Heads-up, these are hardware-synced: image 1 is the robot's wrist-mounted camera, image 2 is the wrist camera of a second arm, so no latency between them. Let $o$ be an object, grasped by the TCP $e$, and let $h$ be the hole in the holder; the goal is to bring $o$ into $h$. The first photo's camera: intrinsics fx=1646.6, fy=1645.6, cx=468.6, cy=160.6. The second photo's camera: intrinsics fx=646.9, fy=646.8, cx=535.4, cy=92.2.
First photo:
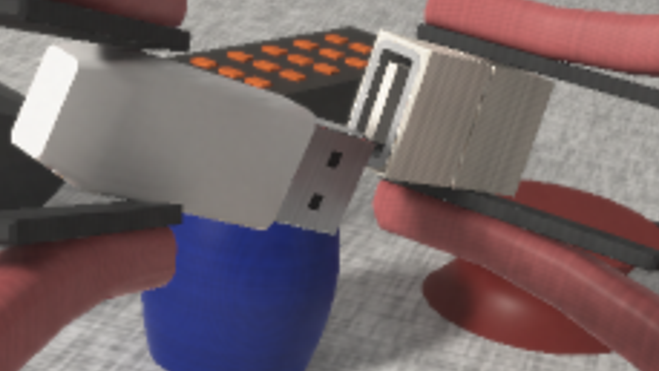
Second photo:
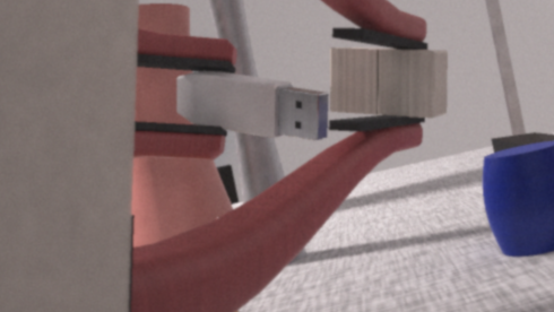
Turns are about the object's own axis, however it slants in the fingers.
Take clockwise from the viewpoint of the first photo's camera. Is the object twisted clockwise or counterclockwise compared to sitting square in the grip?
clockwise
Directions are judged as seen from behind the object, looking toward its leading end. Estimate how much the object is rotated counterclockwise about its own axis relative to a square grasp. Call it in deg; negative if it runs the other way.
-20
